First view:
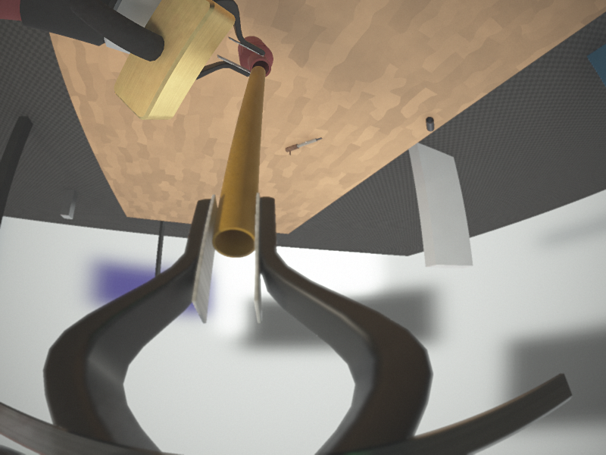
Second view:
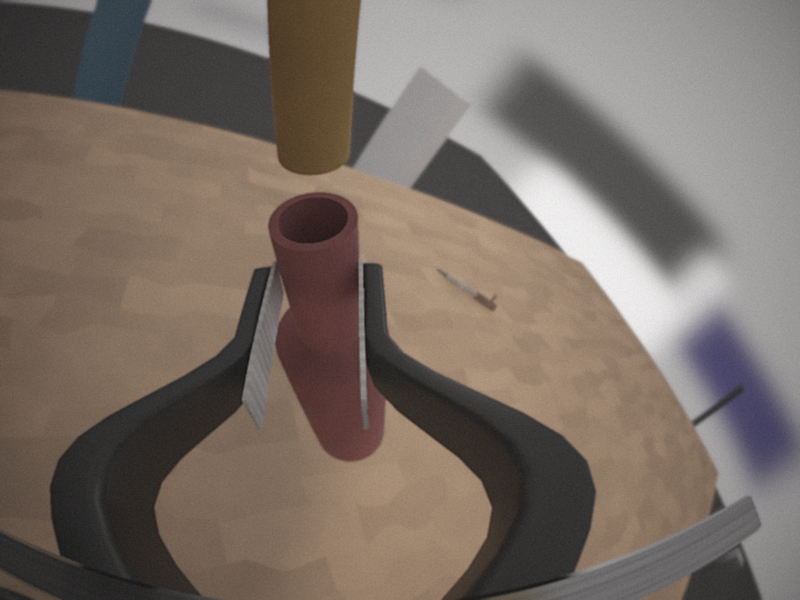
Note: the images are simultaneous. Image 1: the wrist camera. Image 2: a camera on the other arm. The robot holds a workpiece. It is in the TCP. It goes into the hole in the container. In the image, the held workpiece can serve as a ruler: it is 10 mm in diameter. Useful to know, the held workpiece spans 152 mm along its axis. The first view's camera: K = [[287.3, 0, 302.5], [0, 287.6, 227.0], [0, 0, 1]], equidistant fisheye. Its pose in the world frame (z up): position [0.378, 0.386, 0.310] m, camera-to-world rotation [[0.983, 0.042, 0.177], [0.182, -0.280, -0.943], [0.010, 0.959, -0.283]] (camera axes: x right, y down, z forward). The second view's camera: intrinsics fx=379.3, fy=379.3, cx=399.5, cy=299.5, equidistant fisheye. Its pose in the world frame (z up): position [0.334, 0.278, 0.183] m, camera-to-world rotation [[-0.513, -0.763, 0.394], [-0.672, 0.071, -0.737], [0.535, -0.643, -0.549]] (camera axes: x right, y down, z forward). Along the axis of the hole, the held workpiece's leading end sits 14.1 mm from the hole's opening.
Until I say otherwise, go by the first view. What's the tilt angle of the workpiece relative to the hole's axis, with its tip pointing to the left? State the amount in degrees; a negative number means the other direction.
-7
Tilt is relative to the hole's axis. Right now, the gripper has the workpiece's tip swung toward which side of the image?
Right
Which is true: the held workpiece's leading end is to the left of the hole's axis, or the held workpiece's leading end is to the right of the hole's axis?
Left
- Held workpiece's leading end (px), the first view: (258, 73)
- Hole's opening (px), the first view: (260, 68)
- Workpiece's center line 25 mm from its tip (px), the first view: (256, 82)
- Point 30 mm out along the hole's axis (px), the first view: (265, 78)
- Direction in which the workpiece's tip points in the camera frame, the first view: [-0.10, -0.70, 0.71]
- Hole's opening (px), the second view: (312, 218)
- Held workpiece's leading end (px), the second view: (313, 152)
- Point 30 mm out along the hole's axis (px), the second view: (293, 38)
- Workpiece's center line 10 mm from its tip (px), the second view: (312, 89)
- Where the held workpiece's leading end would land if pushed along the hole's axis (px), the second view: (321, 228)
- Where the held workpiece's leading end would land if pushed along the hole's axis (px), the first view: (256, 68)
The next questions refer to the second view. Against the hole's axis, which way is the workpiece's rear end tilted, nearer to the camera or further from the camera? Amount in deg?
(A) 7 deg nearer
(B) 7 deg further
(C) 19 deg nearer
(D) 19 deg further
A
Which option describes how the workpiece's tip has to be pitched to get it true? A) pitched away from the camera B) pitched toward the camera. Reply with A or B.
B
